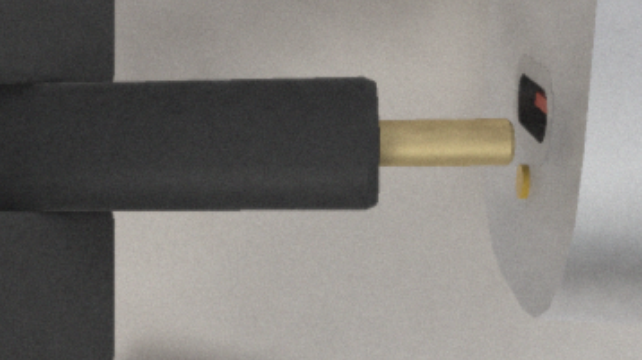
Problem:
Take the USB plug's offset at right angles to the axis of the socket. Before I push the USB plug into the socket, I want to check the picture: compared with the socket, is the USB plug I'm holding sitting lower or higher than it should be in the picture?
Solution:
lower

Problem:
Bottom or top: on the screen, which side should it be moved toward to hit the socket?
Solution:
top

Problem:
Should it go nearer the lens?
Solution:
No

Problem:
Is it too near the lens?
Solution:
Yes

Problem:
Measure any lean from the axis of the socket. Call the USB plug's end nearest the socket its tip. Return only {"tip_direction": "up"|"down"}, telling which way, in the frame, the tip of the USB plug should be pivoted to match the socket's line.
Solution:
{"tip_direction": "down"}

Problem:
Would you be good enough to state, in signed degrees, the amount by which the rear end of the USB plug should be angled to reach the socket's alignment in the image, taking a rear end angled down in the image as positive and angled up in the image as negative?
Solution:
-3°

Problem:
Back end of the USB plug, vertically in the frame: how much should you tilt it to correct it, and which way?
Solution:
3°, up
